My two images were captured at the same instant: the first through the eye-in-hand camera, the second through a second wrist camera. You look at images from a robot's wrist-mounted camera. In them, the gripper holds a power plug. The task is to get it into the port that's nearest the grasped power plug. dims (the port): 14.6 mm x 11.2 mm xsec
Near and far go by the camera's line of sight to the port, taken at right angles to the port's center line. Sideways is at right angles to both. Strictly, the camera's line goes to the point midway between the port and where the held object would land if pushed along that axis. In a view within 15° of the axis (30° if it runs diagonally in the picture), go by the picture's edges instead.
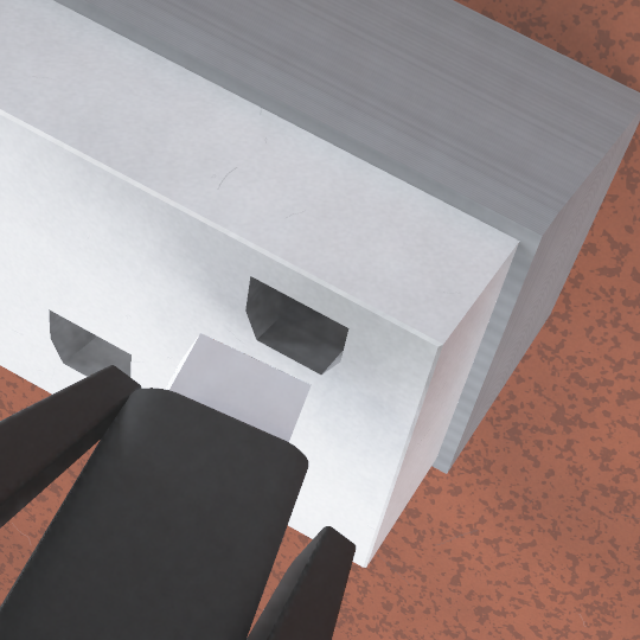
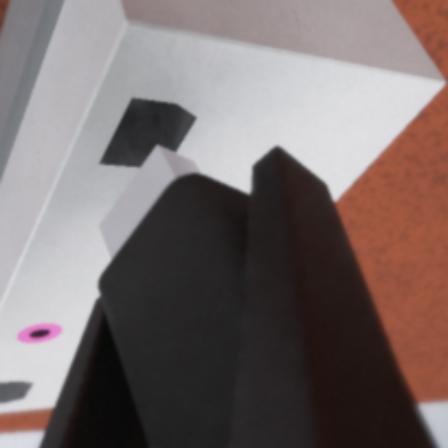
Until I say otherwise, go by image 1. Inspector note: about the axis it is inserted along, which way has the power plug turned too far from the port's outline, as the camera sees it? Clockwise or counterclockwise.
clockwise
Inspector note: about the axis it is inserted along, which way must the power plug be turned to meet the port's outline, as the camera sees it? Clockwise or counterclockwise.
counterclockwise
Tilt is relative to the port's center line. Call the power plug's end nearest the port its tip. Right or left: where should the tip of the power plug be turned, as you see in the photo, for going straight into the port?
right
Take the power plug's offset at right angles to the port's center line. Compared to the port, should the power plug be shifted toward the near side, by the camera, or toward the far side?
Toward the far side, 1.2 mm.
